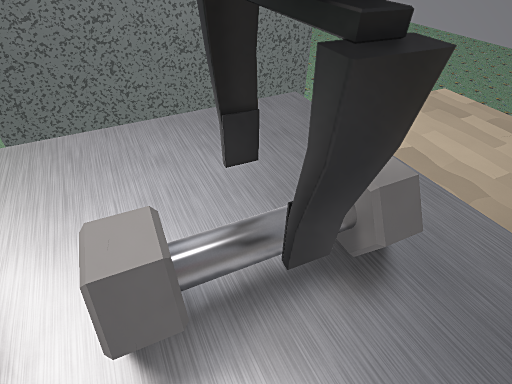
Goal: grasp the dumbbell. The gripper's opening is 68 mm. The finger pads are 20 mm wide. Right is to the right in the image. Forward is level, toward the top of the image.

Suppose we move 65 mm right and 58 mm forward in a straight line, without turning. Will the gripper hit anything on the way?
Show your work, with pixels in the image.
Path of the gripper's tip: [267, 201] to [365, 142]
Height above the table: 50 mm to 50 mm
After 46 mm, a finger hits the dumbbell at [380, 198].
Answer: Yes
